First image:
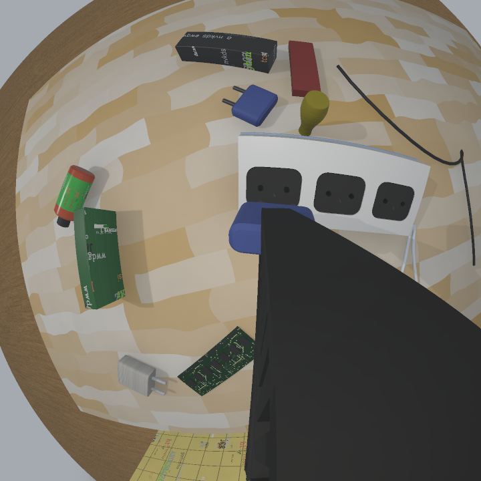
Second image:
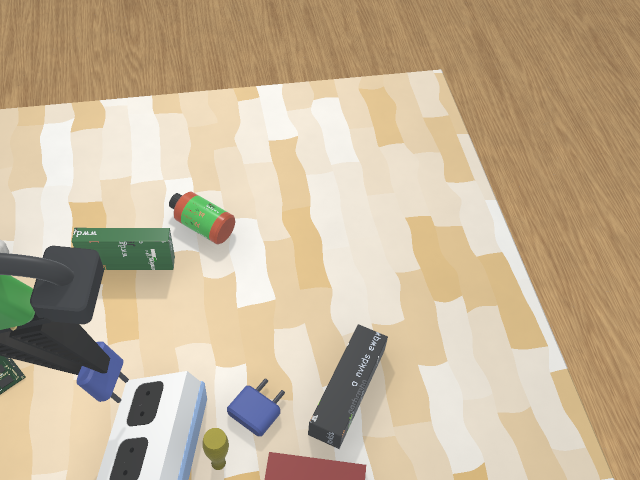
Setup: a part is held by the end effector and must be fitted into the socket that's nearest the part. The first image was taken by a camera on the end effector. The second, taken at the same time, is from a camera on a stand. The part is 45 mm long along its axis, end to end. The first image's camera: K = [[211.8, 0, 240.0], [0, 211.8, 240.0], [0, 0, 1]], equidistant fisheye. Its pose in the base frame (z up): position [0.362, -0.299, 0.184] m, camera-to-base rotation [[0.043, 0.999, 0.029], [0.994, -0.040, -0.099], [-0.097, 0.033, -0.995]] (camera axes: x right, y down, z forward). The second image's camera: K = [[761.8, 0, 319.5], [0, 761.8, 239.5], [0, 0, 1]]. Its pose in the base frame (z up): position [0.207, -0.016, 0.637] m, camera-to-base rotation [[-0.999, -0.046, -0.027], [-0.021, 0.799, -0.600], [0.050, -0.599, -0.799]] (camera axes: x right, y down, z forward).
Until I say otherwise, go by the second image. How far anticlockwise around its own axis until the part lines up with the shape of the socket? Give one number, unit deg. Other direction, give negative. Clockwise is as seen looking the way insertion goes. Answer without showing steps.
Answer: 0

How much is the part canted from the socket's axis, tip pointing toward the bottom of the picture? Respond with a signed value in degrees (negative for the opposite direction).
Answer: 4

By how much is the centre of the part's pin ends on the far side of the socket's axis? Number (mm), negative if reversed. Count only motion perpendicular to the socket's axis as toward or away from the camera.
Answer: 0

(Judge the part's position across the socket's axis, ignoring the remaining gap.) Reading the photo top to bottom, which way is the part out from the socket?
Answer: Toward the bottom

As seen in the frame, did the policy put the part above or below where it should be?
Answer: Below

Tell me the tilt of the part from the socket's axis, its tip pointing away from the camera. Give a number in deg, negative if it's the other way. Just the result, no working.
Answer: 0
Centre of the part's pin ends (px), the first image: [276, 205]
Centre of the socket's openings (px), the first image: [273, 188]
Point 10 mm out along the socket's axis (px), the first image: [274, 193]
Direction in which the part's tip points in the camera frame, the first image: [0.18, -0.51, 0.84]
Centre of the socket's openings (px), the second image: [145, 403]
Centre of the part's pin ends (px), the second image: [123, 390]
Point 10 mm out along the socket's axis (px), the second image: [137, 398]
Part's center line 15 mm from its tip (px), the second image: [112, 381]
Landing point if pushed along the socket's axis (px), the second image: [143, 405]
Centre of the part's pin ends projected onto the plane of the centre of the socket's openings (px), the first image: [275, 190]

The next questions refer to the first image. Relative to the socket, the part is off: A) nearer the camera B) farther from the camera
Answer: B

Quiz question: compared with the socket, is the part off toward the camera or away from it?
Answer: Away from it
